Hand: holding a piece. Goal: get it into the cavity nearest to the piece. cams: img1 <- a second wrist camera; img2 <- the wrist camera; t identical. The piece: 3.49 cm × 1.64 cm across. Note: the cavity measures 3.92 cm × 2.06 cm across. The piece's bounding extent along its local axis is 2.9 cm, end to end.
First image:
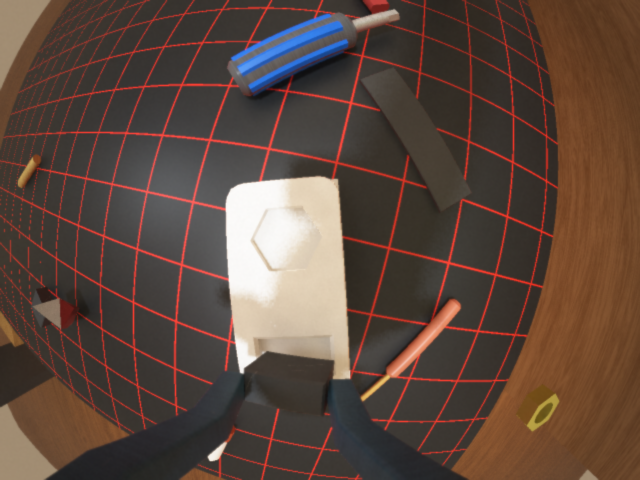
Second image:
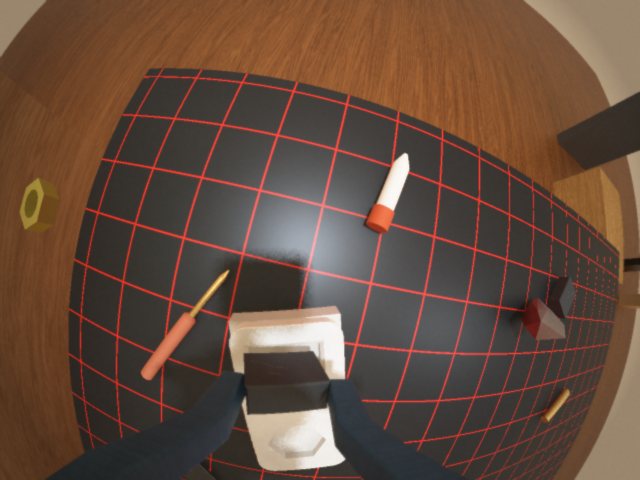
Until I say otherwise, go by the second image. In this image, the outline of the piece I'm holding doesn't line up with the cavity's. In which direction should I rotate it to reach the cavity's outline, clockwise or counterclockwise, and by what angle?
Counterclockwise, 7°.

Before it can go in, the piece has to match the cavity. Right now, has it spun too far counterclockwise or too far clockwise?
clockwise

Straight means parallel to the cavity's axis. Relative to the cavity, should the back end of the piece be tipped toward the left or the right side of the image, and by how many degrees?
Toward the left side, 9 degrees

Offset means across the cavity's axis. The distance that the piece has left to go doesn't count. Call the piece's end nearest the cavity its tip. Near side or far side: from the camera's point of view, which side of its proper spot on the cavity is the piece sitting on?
Near side

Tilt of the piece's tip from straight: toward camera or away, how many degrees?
Toward, 3°

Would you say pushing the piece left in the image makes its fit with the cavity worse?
Yes
